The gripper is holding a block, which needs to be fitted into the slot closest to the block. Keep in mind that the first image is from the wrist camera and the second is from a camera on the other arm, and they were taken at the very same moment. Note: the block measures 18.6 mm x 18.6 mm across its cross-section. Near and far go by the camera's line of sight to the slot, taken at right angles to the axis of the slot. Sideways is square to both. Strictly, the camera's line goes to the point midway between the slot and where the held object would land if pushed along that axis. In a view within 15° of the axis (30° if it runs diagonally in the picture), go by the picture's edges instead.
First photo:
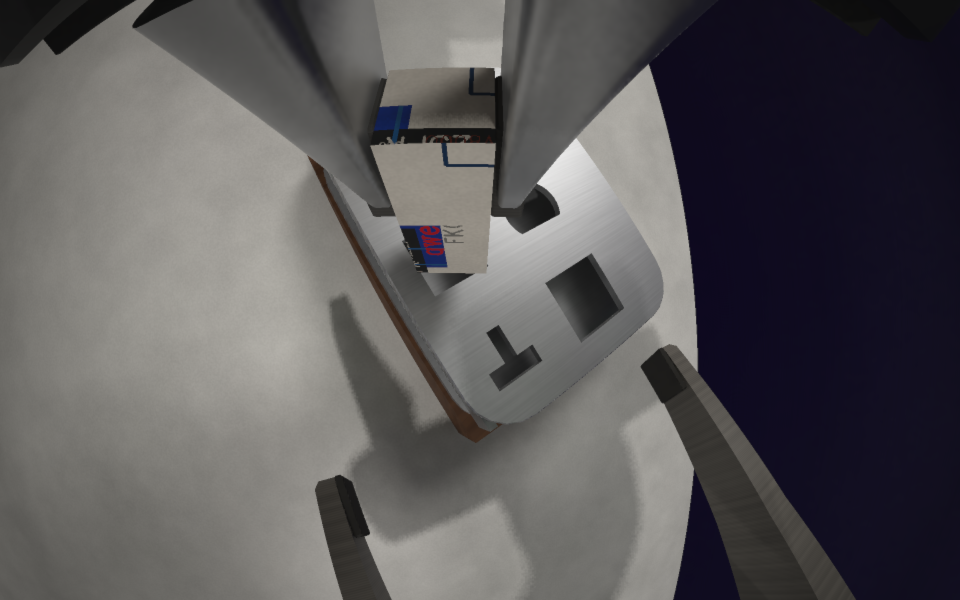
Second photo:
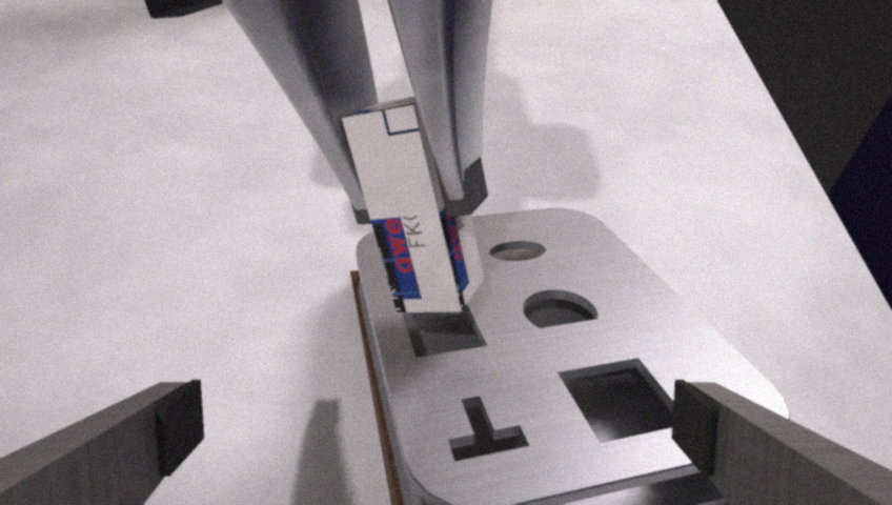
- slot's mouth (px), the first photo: [445, 253]
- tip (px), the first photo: [453, 242]
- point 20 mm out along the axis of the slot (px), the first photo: [460, 228]
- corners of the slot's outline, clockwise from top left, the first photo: [401, 241], [455, 214], [488, 266], [435, 296]
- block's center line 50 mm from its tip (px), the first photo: [437, 107]
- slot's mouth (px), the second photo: [443, 329]
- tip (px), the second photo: [441, 295]
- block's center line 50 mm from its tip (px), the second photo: [395, 110]
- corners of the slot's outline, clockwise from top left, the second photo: [401, 313], [467, 303], [487, 345], [415, 357]
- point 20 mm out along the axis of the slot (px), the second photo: [443, 269]
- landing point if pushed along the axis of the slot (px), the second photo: [441, 330]
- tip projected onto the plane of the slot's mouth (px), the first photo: [444, 255]
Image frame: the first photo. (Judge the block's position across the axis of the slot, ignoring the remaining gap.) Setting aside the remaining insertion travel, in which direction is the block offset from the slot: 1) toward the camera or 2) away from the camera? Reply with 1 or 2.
1
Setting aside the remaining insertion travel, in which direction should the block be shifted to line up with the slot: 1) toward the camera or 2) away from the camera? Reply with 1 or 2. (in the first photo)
2
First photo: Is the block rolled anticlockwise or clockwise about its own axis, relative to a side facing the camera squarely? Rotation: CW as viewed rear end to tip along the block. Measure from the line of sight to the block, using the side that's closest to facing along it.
clockwise
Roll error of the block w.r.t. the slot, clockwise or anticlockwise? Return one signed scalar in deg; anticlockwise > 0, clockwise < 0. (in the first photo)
-35
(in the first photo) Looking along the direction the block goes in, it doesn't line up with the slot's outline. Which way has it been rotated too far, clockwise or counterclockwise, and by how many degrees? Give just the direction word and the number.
clockwise 35
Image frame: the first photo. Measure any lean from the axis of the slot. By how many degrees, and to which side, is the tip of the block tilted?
16° to the right
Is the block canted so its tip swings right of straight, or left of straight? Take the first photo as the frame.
Right
